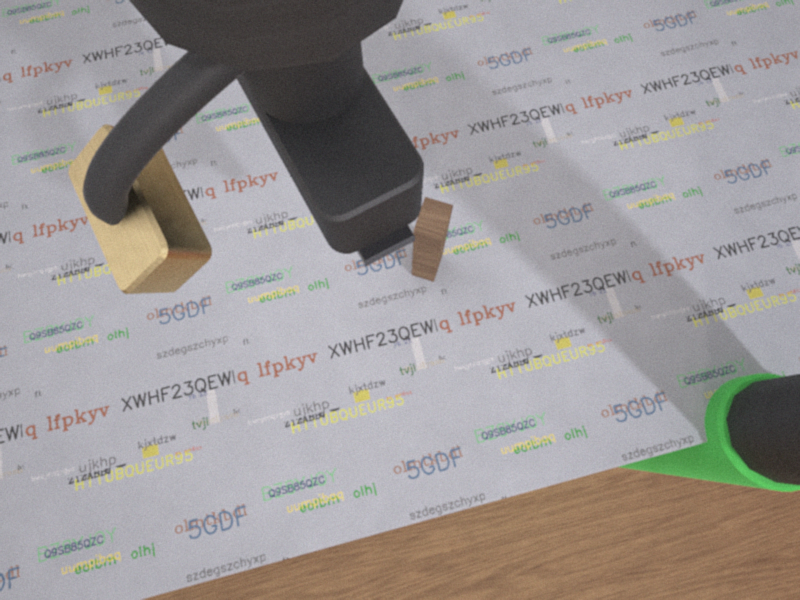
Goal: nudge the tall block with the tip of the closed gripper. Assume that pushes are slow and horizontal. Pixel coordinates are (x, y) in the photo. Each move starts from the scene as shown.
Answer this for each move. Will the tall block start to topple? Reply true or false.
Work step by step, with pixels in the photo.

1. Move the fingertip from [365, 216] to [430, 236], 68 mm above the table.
Center of mass: [429, 244]
The push is 68 mm up, and the edge of the base is 10 mm past the center of mass.
Tipping takes table friction over about 0.1, and most tables have more.
Answer: true

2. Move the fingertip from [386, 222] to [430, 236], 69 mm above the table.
Center of mass: [429, 244]
The push is 69 mm up, and the edge of the base is 10 mm past the center of mass.
Tipping takes table friction over about 0.1, and most tables have more.
Answer: true
